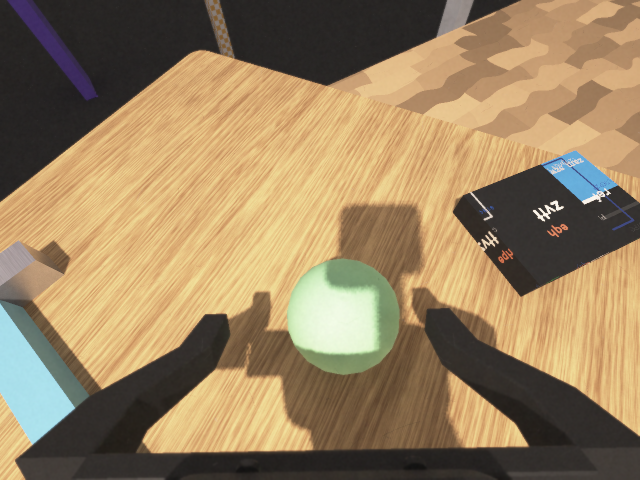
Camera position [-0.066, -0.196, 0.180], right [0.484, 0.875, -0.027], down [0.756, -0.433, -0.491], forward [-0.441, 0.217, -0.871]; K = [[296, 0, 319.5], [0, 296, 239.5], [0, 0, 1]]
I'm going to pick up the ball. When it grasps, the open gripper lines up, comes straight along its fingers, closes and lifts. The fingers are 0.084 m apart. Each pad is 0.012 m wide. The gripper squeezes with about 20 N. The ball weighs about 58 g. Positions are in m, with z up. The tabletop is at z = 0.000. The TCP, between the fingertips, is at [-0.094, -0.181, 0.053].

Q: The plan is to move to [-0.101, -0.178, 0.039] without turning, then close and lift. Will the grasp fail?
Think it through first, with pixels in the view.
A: Open fingertips: [238, 316] and [413, 312]
Their height above the table: 0.039 m
Way in: clear.
The fingers overlap it by 0.019 m from their tips.
Width at the pads: 0.052 m
Once gripped, the pads press on it about 15° from head-on.
Weight: about 58 g
Center of mass: [342, 314]
The pads can hold that.
Answer: No.
